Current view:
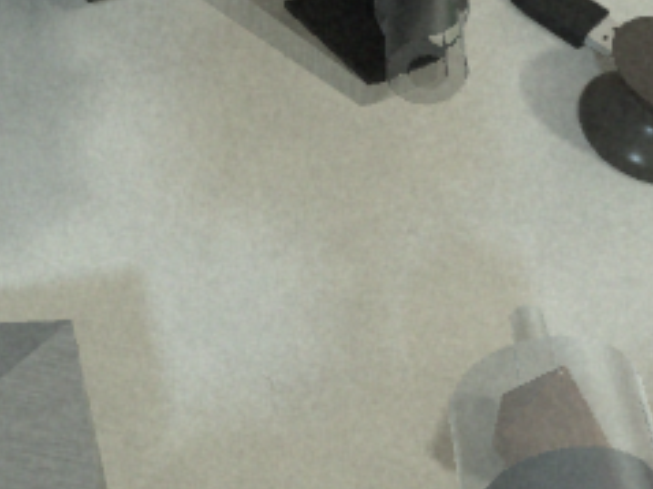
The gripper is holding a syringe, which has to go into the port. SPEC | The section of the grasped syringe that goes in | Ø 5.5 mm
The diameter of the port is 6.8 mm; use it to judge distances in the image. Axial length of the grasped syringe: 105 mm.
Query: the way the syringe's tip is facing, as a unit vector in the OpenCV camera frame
[-0.10, -0.66, 0.74]

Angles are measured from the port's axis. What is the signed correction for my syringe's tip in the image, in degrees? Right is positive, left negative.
3°

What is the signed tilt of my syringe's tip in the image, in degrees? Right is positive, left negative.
-3°

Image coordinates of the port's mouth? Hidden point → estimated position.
(427, 72)

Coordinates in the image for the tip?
(526, 316)

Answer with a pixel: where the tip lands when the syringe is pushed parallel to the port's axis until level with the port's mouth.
(491, 64)

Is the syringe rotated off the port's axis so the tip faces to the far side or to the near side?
far side

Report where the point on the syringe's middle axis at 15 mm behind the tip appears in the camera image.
(545, 403)

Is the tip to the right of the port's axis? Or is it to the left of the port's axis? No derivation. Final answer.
right

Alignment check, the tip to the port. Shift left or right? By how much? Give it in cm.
1.1 cm left

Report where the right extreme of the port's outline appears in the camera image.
(448, 69)

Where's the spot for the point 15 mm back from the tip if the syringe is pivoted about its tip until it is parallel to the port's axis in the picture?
(539, 407)

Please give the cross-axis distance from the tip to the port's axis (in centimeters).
1.1
